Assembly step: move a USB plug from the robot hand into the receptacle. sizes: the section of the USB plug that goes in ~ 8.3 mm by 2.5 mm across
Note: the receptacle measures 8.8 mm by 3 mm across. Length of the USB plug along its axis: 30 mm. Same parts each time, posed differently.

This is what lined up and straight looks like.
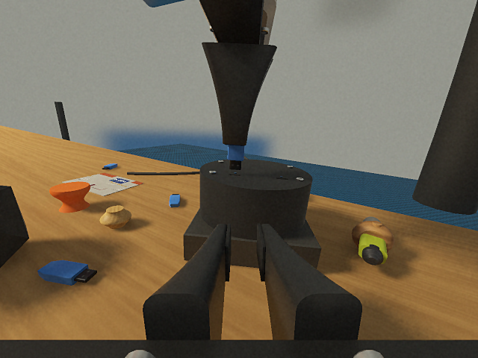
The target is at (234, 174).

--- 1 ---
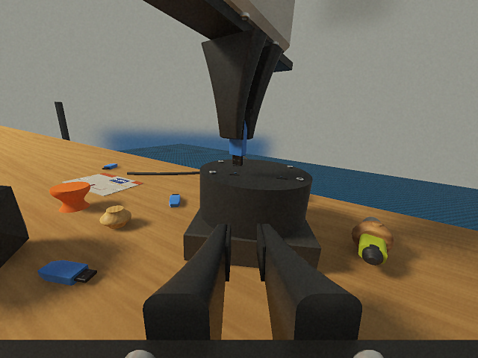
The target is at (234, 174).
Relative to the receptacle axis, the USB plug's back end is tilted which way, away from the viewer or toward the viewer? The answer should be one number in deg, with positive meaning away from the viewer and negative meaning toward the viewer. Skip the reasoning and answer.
-3

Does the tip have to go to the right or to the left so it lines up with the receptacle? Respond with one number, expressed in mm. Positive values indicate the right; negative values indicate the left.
-1.3

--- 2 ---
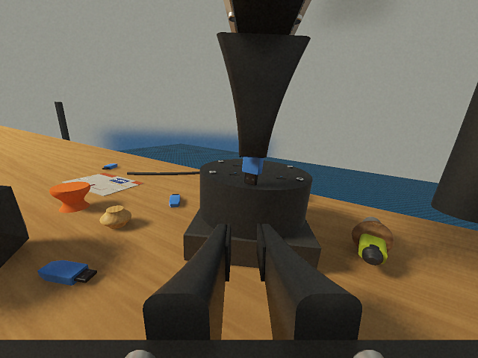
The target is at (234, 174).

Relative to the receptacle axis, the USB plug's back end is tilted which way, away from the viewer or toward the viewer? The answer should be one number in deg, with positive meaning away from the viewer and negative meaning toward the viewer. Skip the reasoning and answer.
3

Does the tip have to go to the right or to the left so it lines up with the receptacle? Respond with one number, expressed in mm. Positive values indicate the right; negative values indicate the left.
-10.6

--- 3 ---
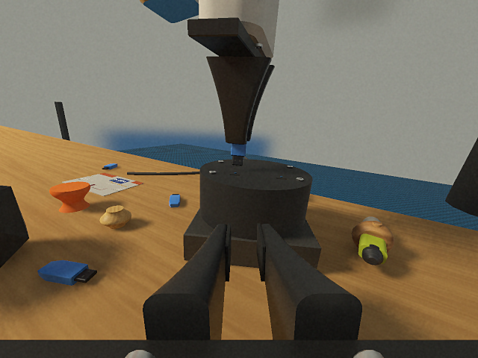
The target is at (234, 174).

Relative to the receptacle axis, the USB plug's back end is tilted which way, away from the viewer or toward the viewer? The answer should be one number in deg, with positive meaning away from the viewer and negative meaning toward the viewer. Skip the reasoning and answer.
20

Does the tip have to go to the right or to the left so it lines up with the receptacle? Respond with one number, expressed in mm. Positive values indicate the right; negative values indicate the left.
-1.3

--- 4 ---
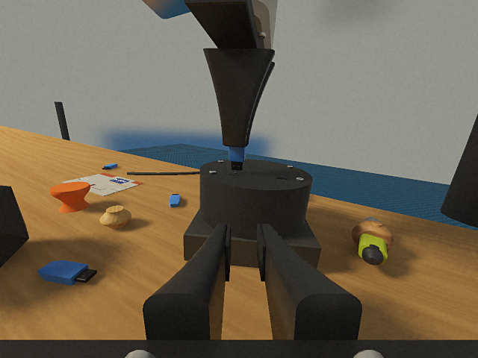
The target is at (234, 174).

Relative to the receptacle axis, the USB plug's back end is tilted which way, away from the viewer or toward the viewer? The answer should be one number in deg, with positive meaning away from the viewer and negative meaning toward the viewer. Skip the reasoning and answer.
-4

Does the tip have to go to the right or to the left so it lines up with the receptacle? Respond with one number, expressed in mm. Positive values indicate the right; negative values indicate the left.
-1.1

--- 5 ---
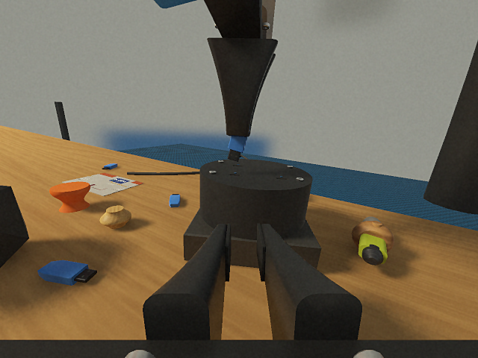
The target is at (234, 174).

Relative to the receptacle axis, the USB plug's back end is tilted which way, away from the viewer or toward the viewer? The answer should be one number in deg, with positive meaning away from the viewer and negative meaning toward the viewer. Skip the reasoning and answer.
11

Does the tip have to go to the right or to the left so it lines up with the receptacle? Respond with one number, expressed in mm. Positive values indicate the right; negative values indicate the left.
2.1

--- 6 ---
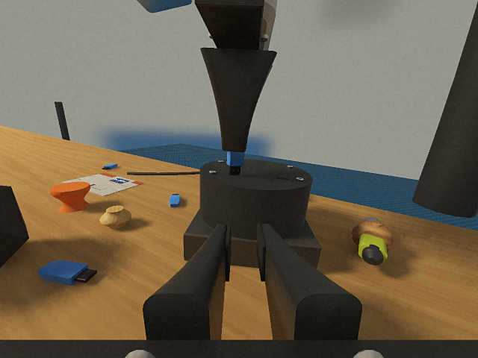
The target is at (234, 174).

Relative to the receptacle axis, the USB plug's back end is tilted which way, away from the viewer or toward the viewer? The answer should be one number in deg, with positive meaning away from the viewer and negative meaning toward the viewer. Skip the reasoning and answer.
0

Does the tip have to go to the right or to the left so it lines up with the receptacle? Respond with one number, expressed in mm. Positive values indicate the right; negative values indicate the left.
0.0

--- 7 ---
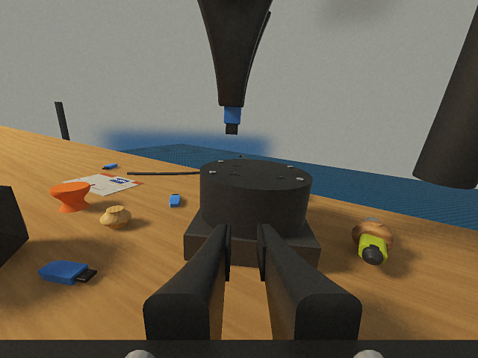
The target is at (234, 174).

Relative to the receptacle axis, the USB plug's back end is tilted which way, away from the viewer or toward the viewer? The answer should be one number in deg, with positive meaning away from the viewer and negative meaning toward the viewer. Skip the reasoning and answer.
6

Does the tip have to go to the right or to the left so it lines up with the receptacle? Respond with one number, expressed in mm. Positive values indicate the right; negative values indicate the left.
3.9
